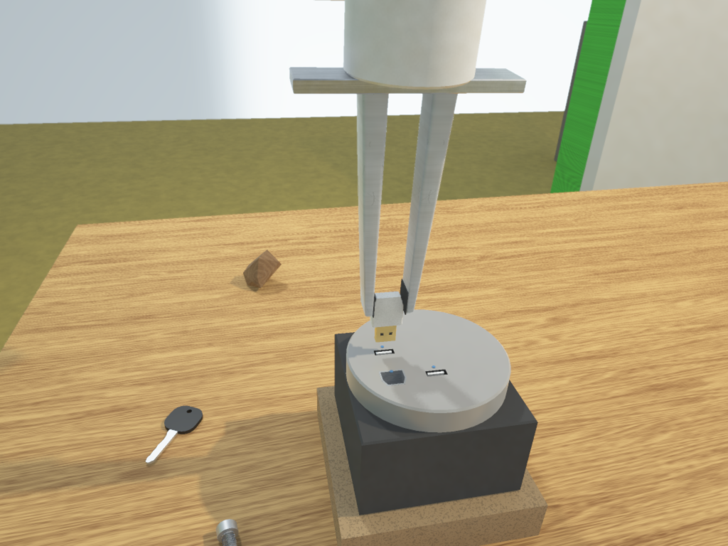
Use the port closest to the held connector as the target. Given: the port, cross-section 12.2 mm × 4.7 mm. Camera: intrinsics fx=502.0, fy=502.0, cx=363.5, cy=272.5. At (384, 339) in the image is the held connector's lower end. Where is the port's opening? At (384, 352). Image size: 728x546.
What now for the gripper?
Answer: It's lined up and straight, so slide it straight in.
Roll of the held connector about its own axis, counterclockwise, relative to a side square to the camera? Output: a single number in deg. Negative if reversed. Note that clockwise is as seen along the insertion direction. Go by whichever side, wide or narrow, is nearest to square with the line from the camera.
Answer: 15
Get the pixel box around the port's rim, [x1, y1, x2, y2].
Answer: [373, 348, 394, 355]
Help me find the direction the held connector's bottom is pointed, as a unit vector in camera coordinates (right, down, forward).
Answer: [-0.03, 0.88, 0.48]
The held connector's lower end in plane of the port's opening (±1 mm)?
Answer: no
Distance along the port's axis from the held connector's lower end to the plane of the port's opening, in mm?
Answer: 9.3 mm
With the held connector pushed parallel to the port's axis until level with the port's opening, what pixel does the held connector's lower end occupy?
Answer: (384, 352)
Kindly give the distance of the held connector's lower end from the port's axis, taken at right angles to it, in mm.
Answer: 0.0 mm
